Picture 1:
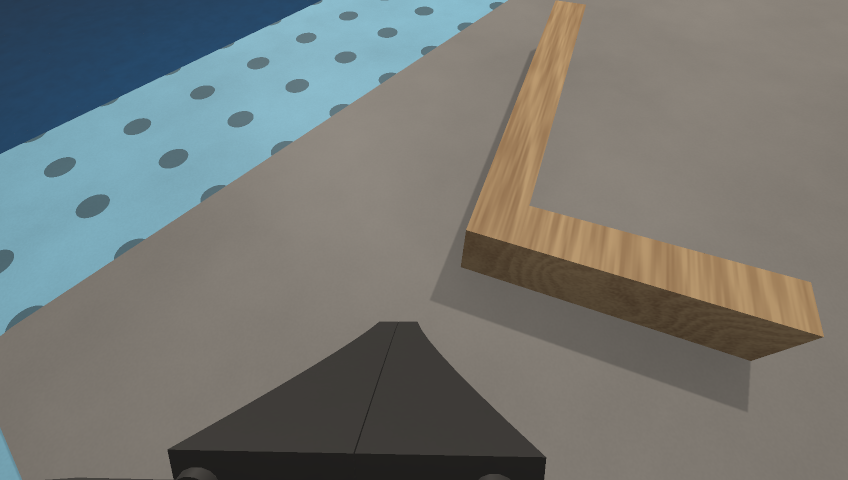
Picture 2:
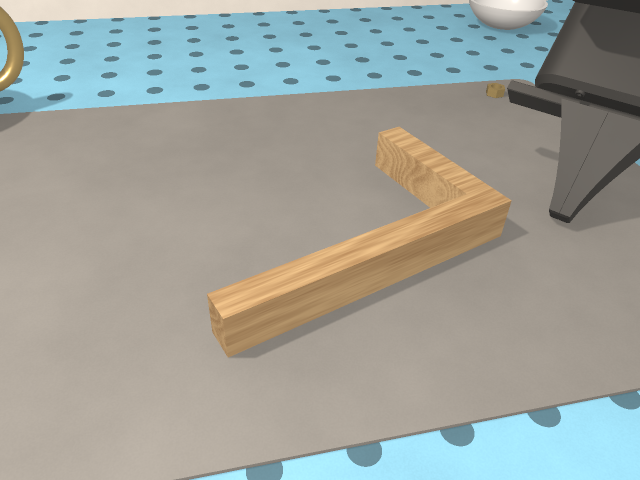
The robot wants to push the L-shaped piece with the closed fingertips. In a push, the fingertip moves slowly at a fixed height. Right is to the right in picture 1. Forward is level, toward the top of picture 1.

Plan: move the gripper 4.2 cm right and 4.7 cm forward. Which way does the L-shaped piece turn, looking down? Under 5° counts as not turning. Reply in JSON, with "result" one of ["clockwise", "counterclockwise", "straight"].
{"result": "straight"}
